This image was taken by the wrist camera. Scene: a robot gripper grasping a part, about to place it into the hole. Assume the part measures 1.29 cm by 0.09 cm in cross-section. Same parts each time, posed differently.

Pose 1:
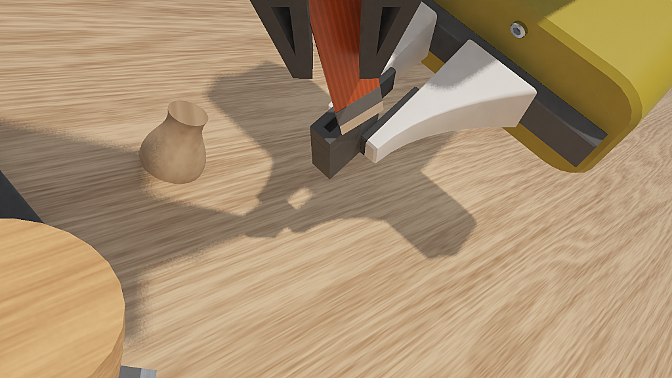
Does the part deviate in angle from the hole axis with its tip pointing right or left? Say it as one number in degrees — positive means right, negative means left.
10
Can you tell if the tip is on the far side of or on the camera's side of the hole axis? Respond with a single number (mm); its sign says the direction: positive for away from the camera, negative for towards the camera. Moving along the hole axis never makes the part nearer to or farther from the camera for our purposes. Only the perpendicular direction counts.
-3.5
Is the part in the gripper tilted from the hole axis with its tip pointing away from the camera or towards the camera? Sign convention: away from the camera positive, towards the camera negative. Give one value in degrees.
-5
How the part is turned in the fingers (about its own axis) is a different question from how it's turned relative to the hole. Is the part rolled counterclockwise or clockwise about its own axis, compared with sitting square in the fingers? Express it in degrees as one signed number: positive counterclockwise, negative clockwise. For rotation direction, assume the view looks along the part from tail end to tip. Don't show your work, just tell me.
31
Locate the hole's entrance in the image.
(346, 112)
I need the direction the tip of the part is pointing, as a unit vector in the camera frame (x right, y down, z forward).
[0.16, 0.45, 0.88]

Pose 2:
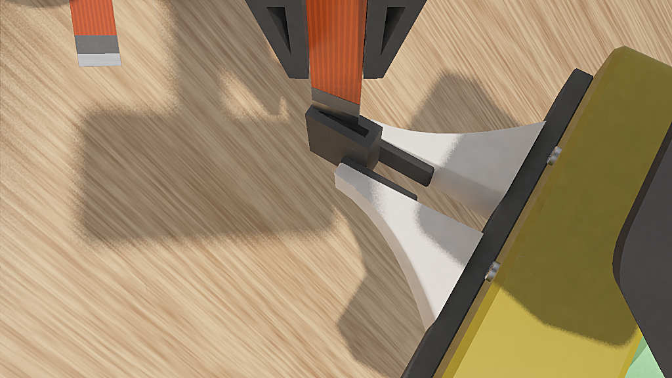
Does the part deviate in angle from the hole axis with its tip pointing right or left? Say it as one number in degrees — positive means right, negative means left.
-1
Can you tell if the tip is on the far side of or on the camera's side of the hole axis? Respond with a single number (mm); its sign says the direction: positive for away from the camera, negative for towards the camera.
1.3
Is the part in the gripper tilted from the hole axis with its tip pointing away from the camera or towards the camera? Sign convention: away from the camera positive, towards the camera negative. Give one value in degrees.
-2
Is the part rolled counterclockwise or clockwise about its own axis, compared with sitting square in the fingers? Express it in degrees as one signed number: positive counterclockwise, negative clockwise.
-24
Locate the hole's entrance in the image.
(343, 120)
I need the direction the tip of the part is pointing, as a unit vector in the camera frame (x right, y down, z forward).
[0.00, 0.38, 0.92]

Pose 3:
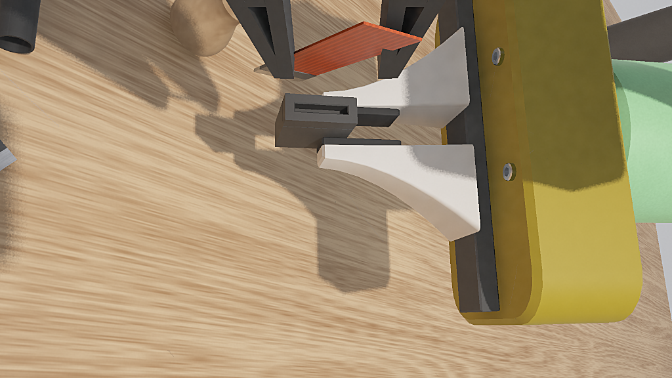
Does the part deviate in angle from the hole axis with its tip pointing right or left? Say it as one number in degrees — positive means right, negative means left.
-21
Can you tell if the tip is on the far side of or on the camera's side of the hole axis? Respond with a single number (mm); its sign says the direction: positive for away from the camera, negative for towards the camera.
2.5
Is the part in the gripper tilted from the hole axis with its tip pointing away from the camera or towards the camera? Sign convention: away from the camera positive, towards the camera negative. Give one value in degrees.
7
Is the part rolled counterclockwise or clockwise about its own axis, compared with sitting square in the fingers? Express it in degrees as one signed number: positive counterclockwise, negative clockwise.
-6
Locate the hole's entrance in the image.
(321, 108)
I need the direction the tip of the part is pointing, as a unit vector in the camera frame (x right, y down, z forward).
[-0.49, -0.02, 0.87]

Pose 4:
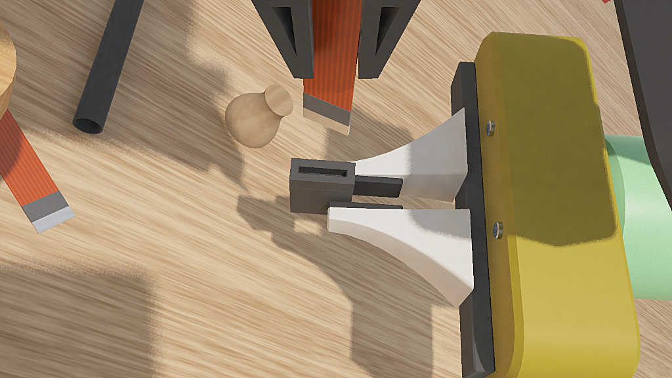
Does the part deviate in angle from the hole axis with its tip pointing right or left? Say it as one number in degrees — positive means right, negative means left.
1
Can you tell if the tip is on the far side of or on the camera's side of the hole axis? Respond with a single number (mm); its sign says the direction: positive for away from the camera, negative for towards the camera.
0.1
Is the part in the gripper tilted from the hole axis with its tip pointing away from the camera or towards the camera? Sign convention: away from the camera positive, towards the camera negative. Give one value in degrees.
-3
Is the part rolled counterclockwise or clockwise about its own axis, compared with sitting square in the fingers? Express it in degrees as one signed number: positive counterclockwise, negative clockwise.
-26
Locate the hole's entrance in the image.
(322, 170)
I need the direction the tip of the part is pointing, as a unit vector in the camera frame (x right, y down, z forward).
[-0.05, 0.49, 0.87]

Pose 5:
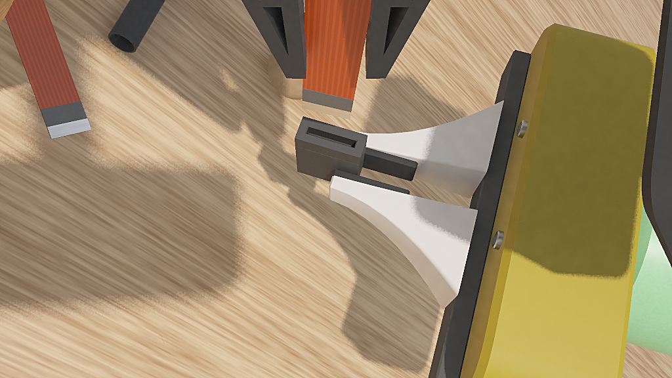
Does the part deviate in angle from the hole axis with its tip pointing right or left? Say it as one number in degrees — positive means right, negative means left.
-2
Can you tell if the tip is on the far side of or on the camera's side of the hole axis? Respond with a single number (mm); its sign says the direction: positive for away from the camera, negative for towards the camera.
0.4
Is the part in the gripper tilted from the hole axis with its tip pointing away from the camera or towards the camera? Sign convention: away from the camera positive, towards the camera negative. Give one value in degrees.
1
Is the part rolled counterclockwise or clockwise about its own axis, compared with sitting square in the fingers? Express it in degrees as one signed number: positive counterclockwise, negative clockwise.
-13
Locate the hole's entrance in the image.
(331, 136)
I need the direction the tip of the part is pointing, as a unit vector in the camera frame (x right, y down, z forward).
[-0.07, 0.36, 0.93]

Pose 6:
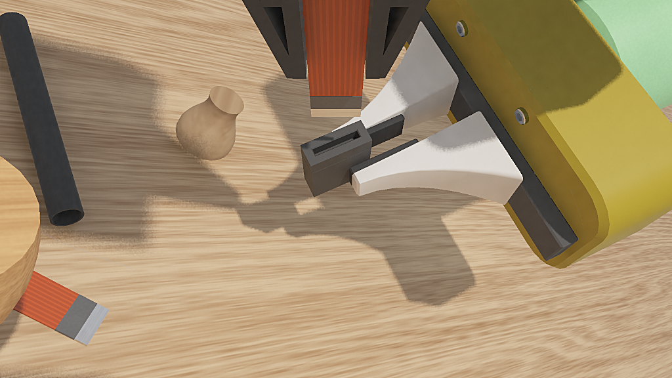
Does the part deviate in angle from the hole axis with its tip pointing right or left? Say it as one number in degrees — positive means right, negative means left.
0
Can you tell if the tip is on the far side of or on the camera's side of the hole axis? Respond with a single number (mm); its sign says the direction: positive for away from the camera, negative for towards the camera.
-0.2
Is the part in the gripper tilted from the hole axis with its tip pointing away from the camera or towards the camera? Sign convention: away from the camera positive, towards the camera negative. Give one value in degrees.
0
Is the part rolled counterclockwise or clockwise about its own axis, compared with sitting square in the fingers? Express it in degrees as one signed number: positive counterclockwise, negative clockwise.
0
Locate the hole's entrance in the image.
(336, 142)
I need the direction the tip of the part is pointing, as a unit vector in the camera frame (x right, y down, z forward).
[0.00, 0.38, 0.92]

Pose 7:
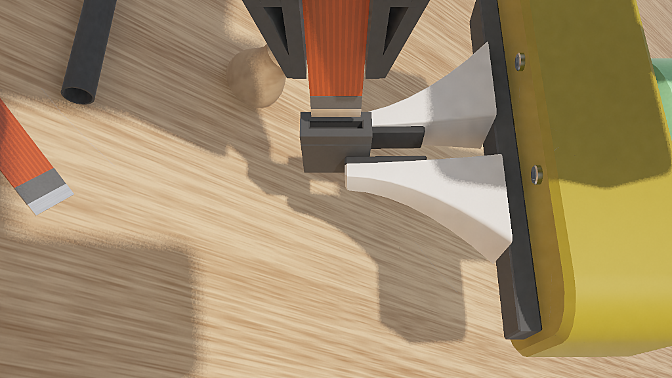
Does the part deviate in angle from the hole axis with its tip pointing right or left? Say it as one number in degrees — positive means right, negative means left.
0
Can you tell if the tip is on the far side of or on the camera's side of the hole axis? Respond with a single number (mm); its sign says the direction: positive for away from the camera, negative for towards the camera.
0.0
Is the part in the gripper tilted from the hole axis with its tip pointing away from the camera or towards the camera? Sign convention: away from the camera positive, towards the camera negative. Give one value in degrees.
0
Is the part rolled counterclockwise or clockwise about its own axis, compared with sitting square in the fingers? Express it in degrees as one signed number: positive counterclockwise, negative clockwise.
0
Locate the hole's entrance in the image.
(335, 124)
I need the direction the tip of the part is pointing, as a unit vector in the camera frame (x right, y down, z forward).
[0.00, 0.38, 0.92]

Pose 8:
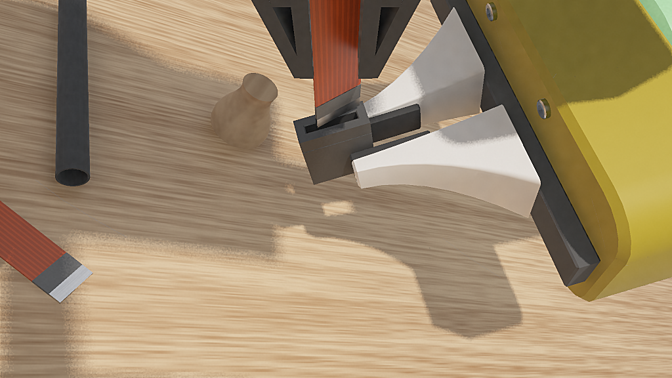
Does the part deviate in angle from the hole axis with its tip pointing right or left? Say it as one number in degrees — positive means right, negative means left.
-6
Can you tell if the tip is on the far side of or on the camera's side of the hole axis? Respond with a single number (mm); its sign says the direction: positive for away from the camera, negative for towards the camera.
0.2
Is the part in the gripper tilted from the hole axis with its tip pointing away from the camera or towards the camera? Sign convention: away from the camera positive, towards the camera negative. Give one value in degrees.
6
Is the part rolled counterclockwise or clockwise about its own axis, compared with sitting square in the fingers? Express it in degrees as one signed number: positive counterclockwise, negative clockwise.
32
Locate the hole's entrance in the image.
(331, 121)
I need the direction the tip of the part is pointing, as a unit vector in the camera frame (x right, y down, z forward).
[0.00, 0.38, 0.92]
